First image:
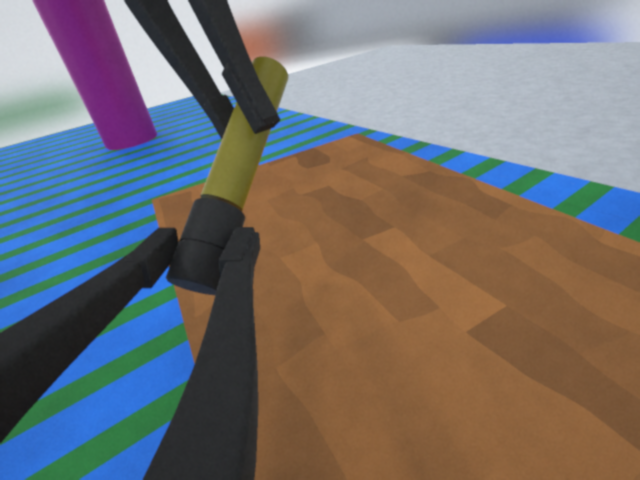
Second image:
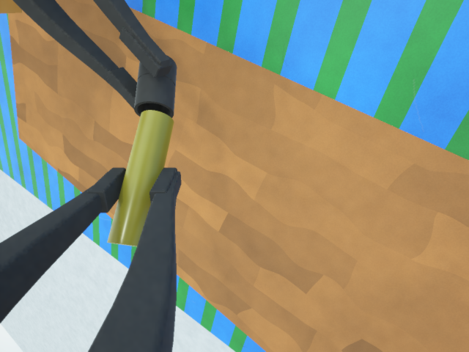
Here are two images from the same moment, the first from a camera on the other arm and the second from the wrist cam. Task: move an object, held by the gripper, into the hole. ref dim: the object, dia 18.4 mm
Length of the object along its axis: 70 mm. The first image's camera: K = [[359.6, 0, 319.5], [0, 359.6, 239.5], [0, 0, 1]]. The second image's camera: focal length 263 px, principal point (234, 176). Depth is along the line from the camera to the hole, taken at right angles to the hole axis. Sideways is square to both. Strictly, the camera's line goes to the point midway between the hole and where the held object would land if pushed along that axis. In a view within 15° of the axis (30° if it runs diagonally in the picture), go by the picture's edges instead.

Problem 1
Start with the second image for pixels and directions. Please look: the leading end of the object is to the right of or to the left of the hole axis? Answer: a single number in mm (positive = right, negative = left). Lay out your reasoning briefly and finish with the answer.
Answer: Leading end at (157, 119), hole at (154, 112)
Gap along the axis ≈ 4.4 mm
Pushed straight in, it lands at (158, 112)
Its miss has a component of 3.9 px right
Scale that way ≈ 1.84 px/mm
Offset = 3.9 / 1.84 = 2.1 mm
Answer: 2.1

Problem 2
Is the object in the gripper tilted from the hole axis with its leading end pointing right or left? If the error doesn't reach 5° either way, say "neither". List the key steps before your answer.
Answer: Leading end at (157, 119)
50 mm back along its center line: (137, 205)
If it were straight, that would be at (150, 206)
The difference has a component of 13.3 px left
At about 2.07 px/mm, that's 13.3 / 2.07 = 6.4 mm
Its back end leans asin(6.4 / 50) = 7° that way, so its leading end points right
Answer: right

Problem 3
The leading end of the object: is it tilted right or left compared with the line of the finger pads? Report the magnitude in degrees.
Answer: right, 8°

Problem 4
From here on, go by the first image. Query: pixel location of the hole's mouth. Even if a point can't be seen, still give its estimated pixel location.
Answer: (219, 211)

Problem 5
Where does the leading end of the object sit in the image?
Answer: (221, 203)

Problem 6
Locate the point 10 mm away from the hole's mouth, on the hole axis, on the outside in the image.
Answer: (226, 190)

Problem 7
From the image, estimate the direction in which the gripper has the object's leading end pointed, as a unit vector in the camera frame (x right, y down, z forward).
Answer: [-0.26, 0.93, -0.25]

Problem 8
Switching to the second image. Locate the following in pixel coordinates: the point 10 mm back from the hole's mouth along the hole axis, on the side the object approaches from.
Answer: (152, 127)

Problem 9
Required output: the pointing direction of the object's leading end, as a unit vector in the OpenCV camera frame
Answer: [0.12, -0.94, 0.31]

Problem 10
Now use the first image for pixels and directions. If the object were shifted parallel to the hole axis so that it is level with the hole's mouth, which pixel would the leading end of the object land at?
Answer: (218, 212)

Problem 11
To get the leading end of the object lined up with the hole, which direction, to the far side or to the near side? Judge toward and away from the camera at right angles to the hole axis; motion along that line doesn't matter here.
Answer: near side

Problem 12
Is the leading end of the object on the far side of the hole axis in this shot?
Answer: yes
